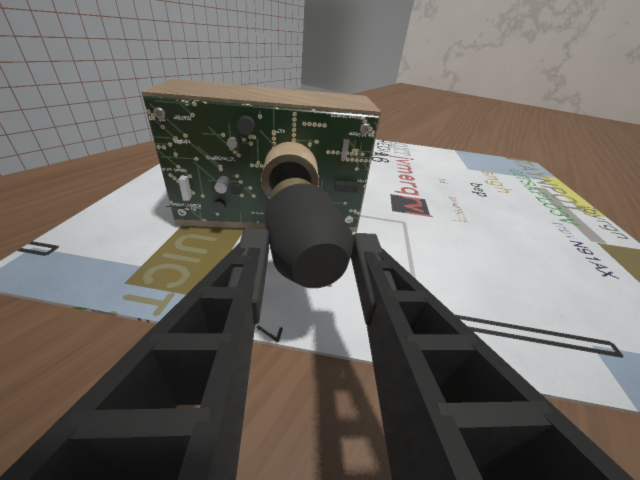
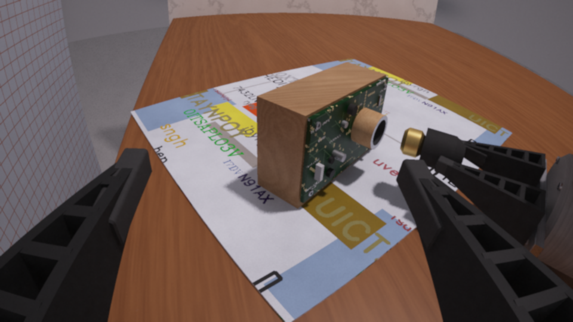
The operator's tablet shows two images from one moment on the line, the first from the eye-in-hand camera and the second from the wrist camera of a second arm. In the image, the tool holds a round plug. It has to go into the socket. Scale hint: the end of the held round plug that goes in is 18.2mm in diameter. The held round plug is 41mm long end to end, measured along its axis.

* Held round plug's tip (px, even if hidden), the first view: (292, 197)
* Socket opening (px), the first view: (290, 182)
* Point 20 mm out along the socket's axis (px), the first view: (288, 205)
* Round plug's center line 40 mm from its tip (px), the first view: (319, 264)
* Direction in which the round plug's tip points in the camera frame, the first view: [-0.26, -0.57, 0.78]
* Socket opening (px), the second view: (379, 132)
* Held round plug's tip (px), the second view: (402, 139)
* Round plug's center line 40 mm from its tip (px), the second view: (460, 157)
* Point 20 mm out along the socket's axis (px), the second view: (406, 144)
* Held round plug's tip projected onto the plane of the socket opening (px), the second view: (380, 130)
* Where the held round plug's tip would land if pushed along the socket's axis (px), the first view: (293, 179)
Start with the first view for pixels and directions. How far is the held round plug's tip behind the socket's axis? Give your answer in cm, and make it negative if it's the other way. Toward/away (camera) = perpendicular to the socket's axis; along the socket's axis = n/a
-0.16
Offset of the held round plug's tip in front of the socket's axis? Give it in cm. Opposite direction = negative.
0.16
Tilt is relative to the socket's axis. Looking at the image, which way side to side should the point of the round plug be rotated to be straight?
Right
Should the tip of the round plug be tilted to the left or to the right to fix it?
The tip should be tilted to the right.
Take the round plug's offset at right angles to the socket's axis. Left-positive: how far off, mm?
-1.2 mm
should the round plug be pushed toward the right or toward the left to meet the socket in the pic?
toward the left
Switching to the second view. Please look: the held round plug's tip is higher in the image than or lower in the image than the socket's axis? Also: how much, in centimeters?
Higher, 0.19 cm
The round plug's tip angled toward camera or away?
toward
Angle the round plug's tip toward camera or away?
away
